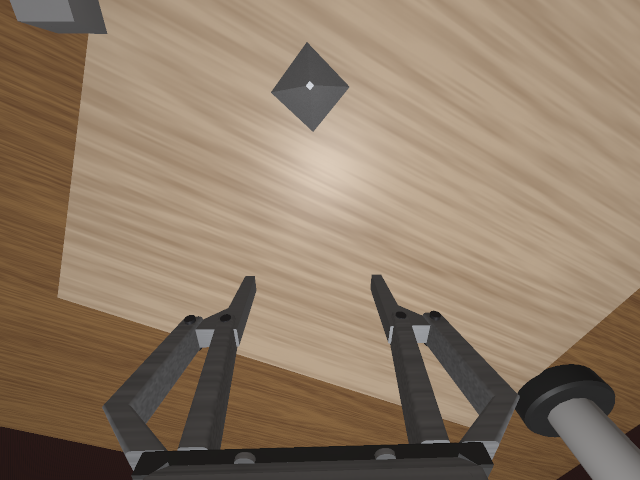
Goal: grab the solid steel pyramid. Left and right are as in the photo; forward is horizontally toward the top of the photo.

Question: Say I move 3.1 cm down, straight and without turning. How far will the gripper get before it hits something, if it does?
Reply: All the way
